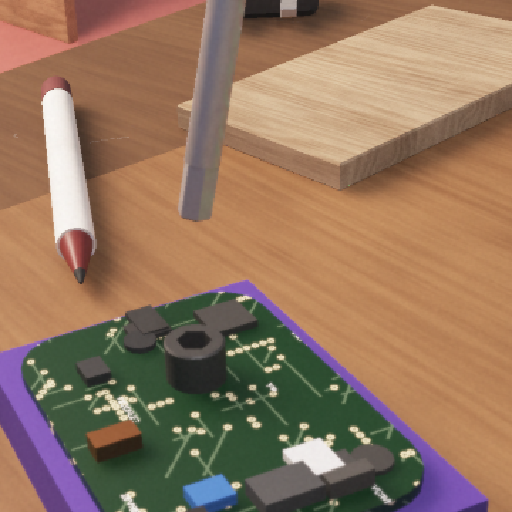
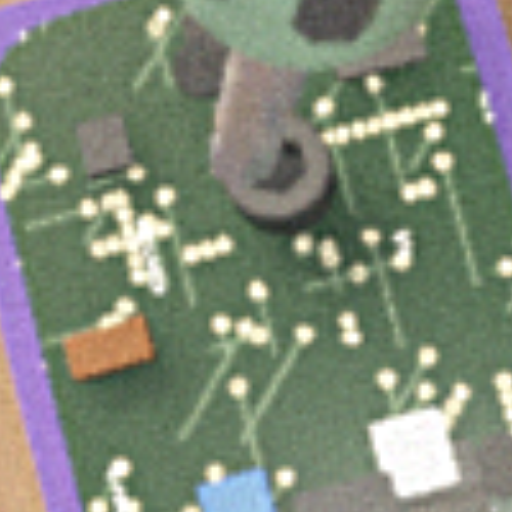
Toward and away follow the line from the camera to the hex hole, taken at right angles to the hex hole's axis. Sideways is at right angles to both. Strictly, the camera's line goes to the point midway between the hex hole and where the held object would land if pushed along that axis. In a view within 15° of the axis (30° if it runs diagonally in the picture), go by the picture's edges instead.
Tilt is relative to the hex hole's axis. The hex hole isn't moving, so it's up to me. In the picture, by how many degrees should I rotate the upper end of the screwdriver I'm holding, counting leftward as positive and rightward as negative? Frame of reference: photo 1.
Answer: 11.2°
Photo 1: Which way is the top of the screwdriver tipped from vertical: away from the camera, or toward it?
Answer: away
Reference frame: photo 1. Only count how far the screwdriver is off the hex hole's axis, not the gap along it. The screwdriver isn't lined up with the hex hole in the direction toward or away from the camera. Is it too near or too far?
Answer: Too near
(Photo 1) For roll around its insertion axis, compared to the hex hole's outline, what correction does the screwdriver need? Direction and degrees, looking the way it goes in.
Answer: Counterclockwise 16.1°
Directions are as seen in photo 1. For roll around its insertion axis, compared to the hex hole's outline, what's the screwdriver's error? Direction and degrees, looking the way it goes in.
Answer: Clockwise 16.1°
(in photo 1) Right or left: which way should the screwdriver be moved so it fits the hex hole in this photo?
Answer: left
